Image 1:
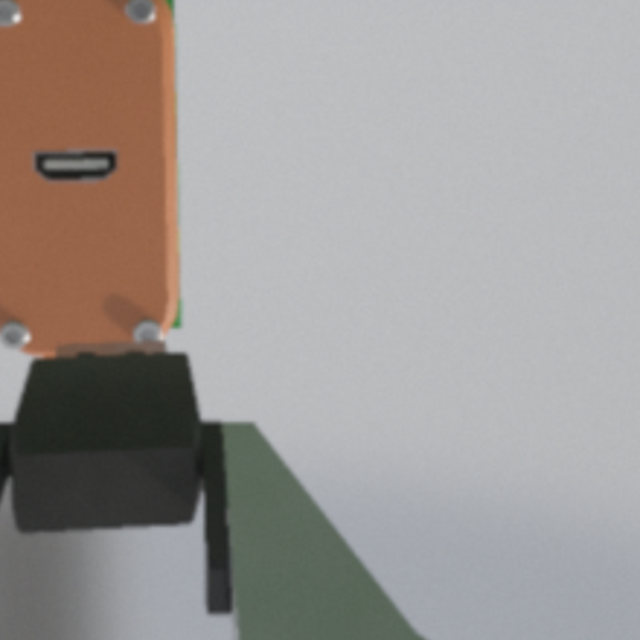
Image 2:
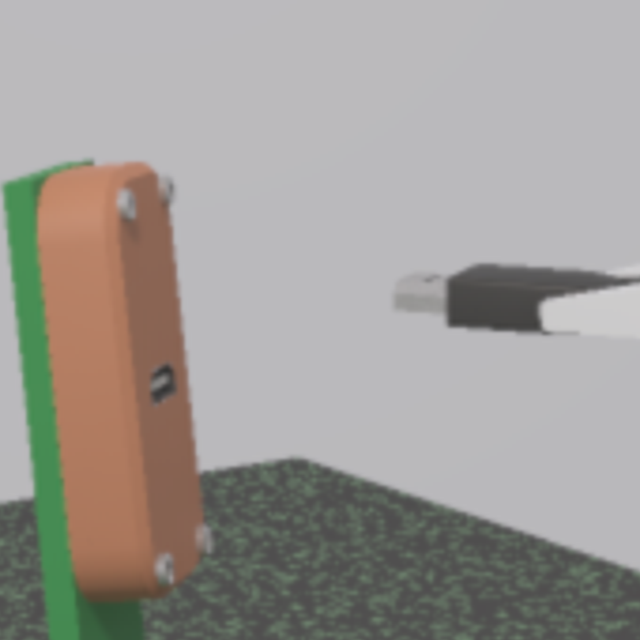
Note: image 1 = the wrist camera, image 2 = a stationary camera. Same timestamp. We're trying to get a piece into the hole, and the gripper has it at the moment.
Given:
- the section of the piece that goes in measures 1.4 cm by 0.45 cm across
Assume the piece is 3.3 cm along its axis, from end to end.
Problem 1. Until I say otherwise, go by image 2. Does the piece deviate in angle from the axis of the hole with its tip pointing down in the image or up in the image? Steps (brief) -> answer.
Tip at [404, 290]
20 mm back along its center line: [529, 299]
If it were straight, that would be at [530, 280]
The difference has a component of 18.6 px down in the image
At about 6.53 px/mm, that's 18.6 / 6.53 = 2.8 mm
Its tail end leans asin(2.8 / 20) = 8° that way, so its tip points up in the image
Answer: up
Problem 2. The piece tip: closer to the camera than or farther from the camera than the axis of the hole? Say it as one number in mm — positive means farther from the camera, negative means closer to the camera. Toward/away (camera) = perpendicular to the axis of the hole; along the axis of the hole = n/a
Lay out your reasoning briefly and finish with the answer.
Image 2: tip at [404, 290], hole at [162, 382]
Image 1: tip at [111, 359], hole at [75, 165]
Let g be the gap along the axis, d the offset away from image 2's camera, and s the offset downward in image 2
s ≈ -11.7 mm
In image 2 it looks 38.8 mm out along the axis: 0.96 g + 0.28 d = 38.8
In image 1 it looks 14.8 mm across the axis (right is positive): -0.95 d - 0.33 s = 14.8
Solving: g = 43.8 mm, d = -11.5 mm
Answer: -11.5
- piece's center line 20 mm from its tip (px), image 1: [108, 427]
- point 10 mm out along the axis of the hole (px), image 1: [67, 182]
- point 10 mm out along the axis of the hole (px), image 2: [222, 378]
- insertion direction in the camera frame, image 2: [-0.96, 0.11, 0.27]
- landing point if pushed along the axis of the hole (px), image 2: [137, 310]
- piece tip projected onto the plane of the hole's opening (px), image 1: [133, 237]
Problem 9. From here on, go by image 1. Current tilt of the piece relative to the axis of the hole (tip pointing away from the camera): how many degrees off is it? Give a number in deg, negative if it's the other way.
9
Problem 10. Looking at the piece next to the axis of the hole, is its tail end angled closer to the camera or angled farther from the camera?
closer
